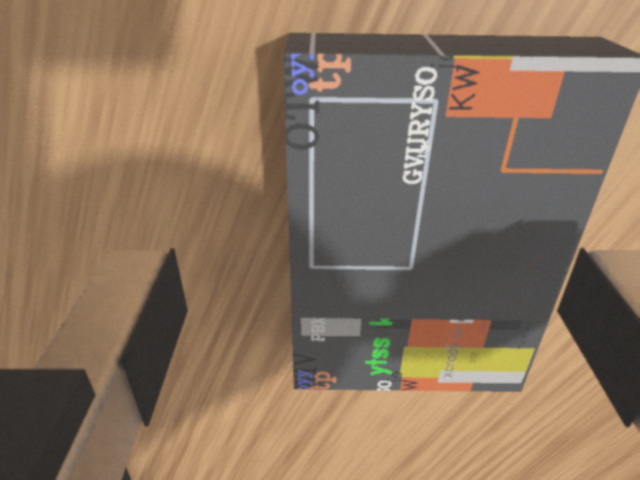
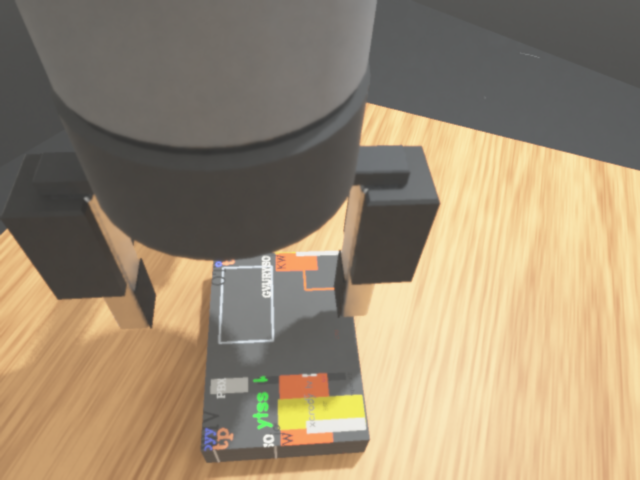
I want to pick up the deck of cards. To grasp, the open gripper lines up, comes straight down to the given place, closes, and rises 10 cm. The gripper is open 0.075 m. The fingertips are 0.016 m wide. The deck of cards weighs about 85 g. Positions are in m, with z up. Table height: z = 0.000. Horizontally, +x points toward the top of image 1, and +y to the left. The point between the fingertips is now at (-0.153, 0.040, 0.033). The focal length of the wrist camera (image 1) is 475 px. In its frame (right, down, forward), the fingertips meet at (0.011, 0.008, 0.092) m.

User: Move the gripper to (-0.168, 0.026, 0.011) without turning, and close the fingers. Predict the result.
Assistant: It's held firmly, and lifts cleanly.

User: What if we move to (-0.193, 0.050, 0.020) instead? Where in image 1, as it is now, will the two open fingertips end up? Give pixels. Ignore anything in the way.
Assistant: (180, 367) and (463, 367)

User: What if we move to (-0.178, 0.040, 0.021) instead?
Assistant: (210, 325) and (516, 325)
